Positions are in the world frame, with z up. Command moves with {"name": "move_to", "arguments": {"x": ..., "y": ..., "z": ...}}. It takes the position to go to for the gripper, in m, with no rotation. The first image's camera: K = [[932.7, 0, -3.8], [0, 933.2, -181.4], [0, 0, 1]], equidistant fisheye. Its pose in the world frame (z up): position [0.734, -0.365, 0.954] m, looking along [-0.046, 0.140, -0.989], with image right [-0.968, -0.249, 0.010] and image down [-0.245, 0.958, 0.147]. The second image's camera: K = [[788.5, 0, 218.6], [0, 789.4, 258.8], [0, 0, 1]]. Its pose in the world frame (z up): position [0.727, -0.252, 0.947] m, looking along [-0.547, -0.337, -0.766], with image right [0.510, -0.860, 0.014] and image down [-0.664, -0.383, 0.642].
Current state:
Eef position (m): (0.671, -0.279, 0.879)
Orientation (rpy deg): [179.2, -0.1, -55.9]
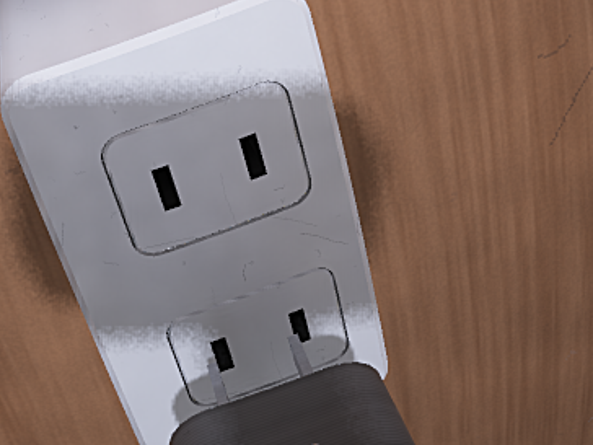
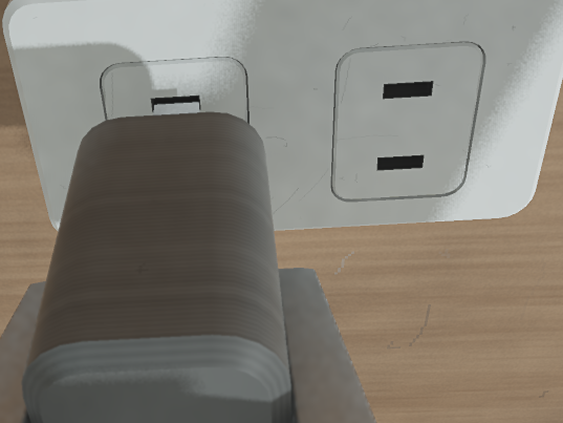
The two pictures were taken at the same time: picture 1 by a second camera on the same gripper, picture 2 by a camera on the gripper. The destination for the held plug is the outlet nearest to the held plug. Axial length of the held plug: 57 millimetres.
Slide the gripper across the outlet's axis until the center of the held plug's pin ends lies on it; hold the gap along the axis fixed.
{"name": "move_to", "arguments": {"x": 0.669, "y": -0.280, "z": 0.879}}

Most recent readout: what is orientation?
[179.2, -0.1, -55.9]
